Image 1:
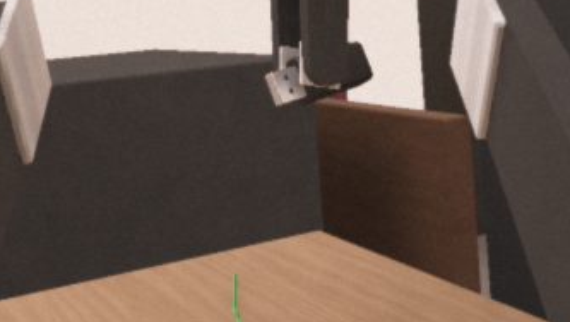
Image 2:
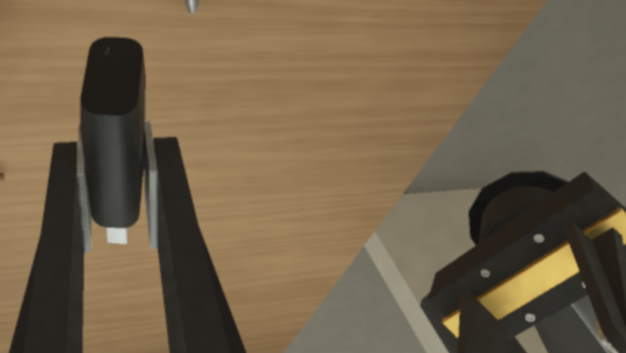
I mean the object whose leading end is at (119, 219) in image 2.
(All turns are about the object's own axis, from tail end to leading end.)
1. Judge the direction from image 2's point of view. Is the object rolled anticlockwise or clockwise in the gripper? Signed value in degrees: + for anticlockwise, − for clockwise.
-8
